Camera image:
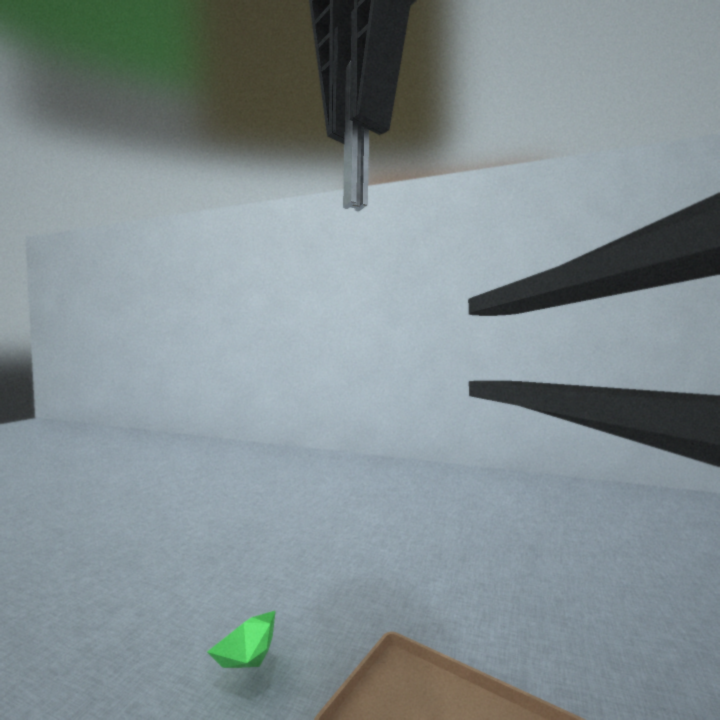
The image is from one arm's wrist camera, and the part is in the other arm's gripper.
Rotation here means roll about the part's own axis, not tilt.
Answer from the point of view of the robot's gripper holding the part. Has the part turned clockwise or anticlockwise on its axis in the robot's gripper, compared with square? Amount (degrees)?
Clockwise, 12.8°
